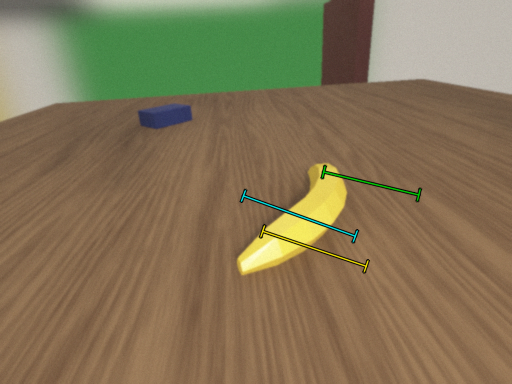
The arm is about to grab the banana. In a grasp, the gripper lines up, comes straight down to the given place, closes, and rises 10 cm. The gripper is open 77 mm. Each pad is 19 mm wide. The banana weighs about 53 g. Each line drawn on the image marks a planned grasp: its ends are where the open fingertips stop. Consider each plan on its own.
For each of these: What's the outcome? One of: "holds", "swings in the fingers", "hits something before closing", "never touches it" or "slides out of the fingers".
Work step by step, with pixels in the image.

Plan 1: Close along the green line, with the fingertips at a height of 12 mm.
Open fingertips: (323, 172) and (418, 194)
Way in: a finger hits the banana at (317, 166).
Answer: hits something before closing

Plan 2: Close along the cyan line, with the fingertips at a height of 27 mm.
Open fingertips: (243, 195) and (355, 236)
Way in: clear.
Between the pads: nothing. They close 4 mm short of it.
Answer: never touches it
